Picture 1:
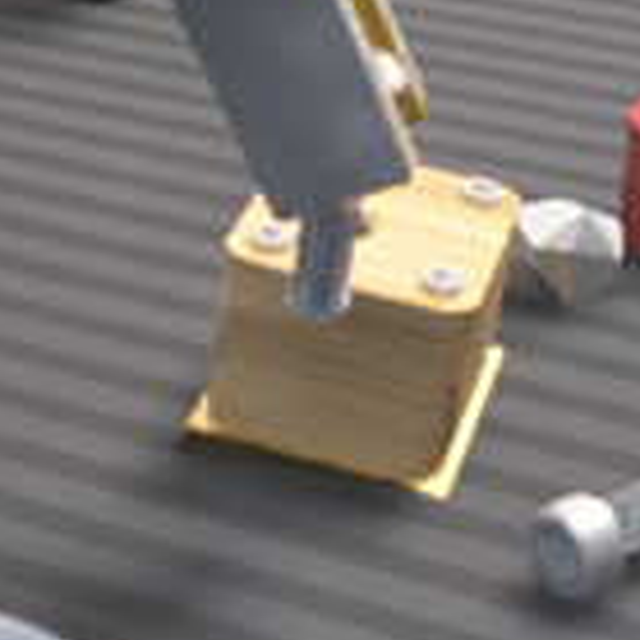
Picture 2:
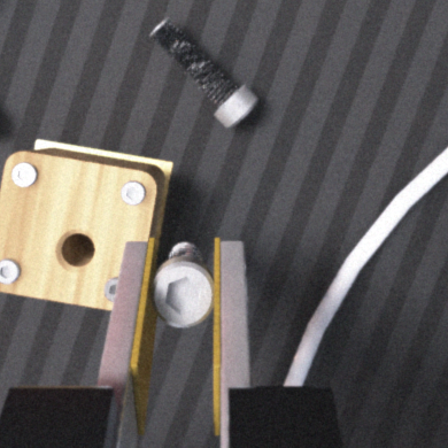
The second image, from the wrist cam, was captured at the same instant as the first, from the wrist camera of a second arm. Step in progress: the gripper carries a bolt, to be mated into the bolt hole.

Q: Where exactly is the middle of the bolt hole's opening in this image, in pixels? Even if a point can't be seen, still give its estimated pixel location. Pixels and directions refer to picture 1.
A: [342, 220]

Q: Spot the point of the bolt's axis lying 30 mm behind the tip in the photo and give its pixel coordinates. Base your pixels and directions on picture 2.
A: [183, 289]

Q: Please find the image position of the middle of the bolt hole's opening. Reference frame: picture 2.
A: [77, 251]

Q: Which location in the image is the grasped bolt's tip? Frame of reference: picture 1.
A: [315, 305]

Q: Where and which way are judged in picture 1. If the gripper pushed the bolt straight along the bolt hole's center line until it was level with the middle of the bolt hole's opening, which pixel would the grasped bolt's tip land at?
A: [313, 317]

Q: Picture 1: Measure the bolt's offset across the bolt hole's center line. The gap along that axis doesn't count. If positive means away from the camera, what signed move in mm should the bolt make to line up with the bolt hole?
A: +26.7 mm

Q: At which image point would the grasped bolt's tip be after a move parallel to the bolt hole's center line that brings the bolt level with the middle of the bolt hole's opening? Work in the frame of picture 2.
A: [185, 256]

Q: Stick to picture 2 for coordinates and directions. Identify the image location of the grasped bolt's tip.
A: [185, 258]

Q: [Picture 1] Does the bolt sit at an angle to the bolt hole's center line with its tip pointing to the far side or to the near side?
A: far side

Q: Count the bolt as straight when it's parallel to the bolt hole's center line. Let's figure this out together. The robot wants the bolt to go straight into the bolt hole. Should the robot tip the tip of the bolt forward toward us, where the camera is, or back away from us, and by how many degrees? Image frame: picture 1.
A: Forward toward us, 2.0 degrees.

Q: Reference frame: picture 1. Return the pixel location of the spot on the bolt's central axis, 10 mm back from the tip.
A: [326, 239]
